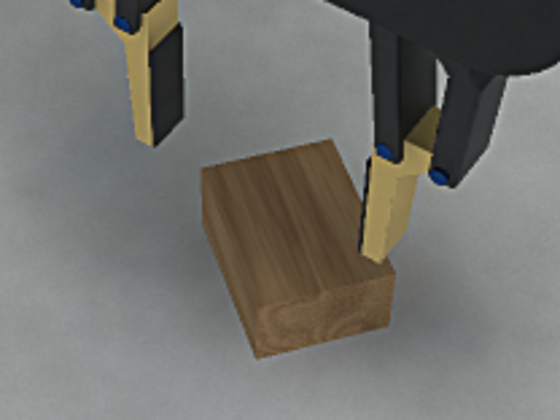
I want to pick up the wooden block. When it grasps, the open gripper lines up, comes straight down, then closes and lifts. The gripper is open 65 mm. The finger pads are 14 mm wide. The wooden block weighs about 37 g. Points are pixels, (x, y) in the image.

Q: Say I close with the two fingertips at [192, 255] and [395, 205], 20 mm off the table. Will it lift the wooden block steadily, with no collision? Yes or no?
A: Yes
